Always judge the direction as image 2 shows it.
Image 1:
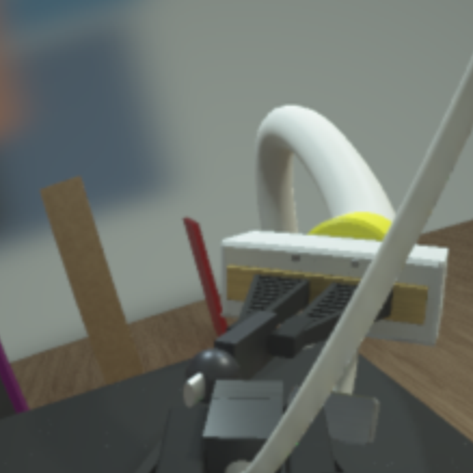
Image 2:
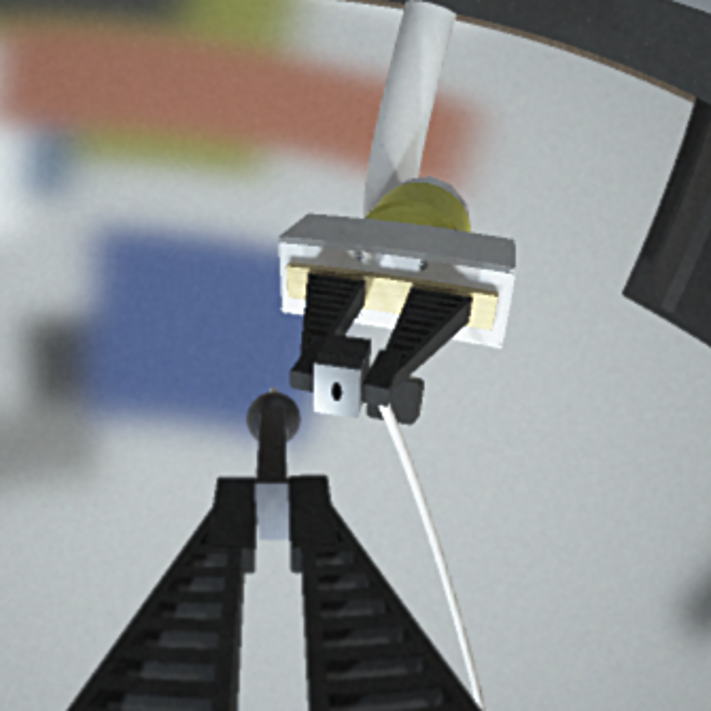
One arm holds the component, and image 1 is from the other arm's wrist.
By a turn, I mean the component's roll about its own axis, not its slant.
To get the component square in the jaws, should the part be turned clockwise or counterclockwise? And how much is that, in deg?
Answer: 0.0 deg
